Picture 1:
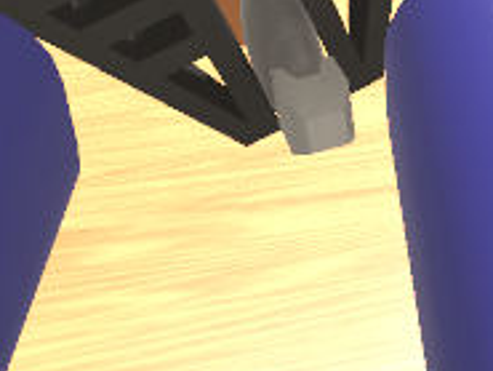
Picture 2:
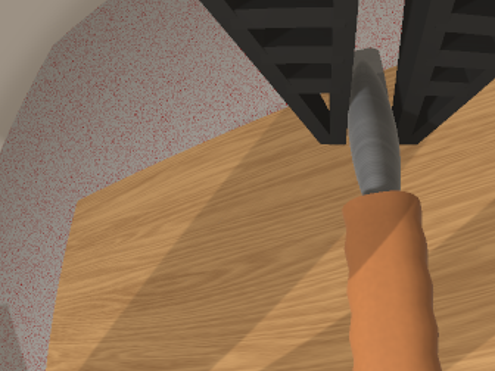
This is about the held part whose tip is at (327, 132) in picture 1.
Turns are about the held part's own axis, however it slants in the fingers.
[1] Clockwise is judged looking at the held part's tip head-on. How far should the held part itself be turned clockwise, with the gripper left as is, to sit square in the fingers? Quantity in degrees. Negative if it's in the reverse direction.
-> -16
